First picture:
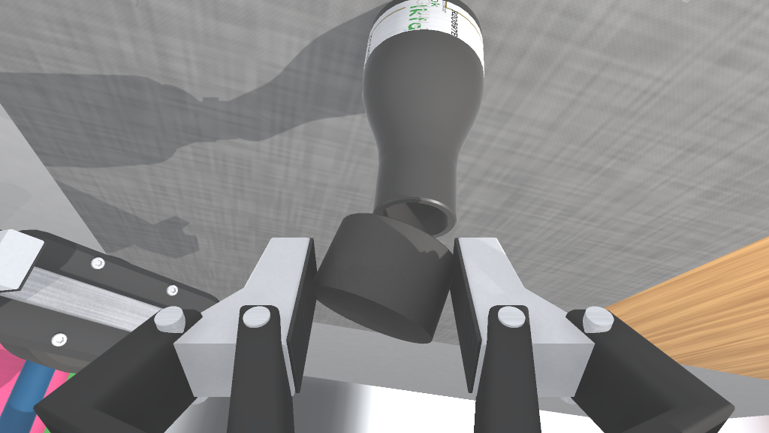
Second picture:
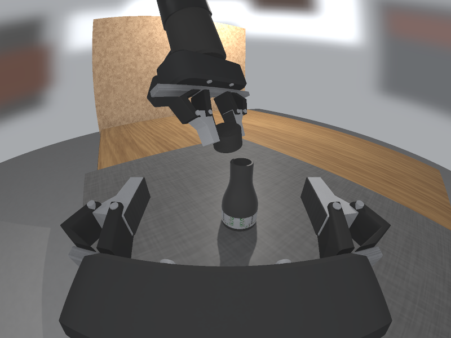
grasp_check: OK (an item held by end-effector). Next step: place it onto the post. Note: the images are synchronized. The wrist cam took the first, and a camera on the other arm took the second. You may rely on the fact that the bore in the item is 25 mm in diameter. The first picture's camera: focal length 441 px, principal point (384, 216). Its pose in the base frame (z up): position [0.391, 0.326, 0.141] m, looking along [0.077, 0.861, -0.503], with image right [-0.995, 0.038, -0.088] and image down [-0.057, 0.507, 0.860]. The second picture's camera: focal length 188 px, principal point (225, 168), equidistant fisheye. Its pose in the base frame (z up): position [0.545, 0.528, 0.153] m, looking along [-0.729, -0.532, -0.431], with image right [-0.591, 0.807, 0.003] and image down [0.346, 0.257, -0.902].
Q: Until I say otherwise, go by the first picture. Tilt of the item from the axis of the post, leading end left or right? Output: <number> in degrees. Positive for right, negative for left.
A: 16.8

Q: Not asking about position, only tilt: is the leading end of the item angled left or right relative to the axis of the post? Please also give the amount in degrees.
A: Right, 16.8°

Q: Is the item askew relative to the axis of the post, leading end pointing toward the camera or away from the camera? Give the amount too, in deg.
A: Toward, 4.4°

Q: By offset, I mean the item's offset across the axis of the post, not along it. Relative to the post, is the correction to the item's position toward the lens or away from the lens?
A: Away from the lens

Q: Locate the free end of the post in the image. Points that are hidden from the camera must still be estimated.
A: (414, 221)

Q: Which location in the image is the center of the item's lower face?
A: (398, 246)

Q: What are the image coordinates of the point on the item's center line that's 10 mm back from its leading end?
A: (382, 283)

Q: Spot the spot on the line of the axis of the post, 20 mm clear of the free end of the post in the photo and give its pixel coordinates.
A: (410, 286)

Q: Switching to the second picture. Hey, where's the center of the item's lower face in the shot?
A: (227, 144)

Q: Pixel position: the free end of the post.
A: (241, 161)

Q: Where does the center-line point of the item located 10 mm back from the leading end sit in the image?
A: (226, 136)

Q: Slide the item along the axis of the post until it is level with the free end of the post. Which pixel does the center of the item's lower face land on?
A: (227, 159)

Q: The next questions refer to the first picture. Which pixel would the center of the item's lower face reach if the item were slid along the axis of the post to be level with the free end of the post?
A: (402, 190)
